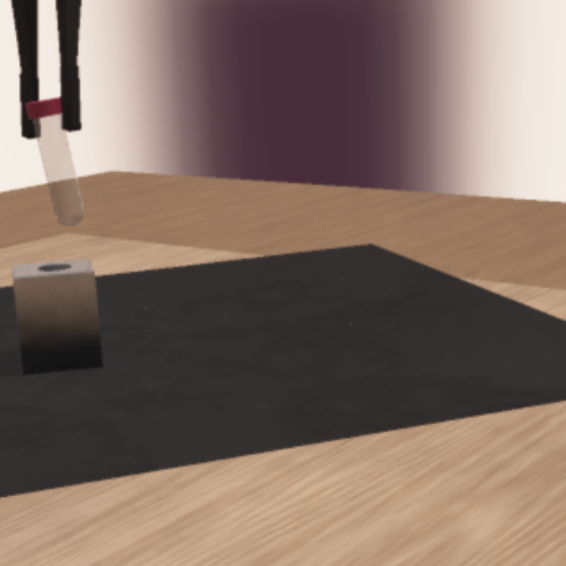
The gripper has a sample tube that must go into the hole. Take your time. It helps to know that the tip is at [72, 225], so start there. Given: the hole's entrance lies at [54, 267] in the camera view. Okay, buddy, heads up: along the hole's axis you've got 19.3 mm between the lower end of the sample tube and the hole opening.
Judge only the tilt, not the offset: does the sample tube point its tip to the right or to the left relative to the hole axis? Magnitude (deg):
8° right
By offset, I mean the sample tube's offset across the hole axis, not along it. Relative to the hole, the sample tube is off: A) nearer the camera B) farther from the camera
B
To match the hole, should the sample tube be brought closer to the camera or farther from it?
Closer
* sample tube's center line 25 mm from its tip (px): [62, 181]
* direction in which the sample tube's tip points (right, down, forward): [0.18, 0.94, 0.28]
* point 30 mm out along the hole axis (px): [49, 212]
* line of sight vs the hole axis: 78°
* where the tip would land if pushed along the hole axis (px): [75, 259]
